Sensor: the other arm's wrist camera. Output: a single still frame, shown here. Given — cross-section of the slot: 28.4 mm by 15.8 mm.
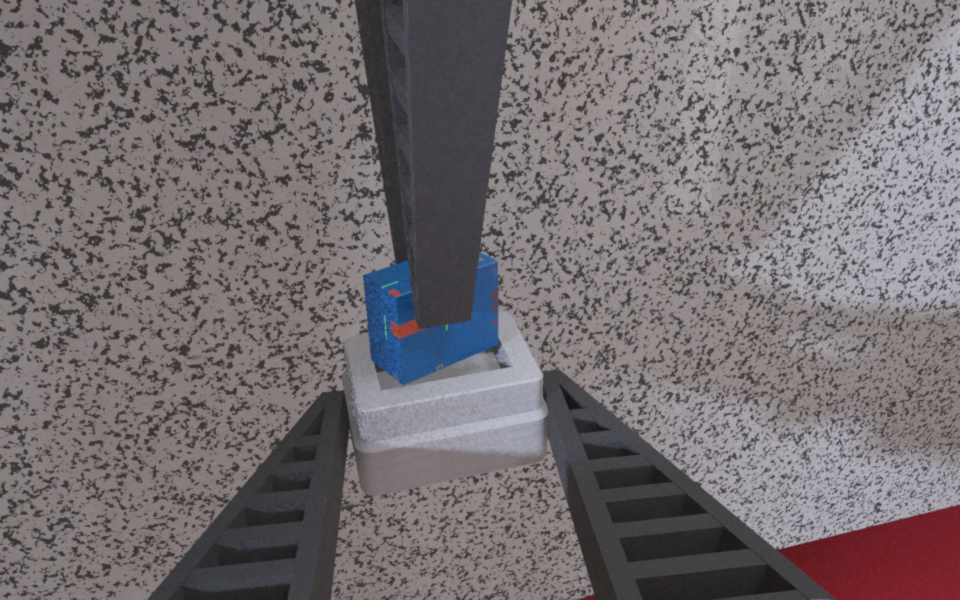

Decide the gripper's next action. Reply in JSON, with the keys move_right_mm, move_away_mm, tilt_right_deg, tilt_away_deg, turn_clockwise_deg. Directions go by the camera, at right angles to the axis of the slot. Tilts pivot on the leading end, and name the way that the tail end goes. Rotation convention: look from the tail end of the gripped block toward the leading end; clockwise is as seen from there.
{"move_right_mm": 0.9, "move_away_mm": 0.2, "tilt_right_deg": 0, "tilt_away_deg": -5, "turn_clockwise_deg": 23}

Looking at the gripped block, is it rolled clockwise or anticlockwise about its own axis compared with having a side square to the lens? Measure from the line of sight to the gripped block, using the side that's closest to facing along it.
anticlockwise

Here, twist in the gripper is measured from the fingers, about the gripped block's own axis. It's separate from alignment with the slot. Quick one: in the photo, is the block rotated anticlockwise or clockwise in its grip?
It's rotated anticlockwise in its grip.

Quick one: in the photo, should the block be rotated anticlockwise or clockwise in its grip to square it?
It should be rotated clockwise in its grip.
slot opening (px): [439, 356]
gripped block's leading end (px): [435, 352]
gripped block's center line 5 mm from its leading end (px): [434, 332]
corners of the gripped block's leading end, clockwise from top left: [371, 360], [464, 323], [498, 345], [403, 386]
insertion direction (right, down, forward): [0.02, 0.84, 0.54]
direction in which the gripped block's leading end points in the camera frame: [0.02, 0.88, 0.47]
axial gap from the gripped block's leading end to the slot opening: 1.2 mm
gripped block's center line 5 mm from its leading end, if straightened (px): [434, 334]
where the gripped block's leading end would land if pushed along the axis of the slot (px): [436, 357]
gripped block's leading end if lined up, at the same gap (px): [439, 351]
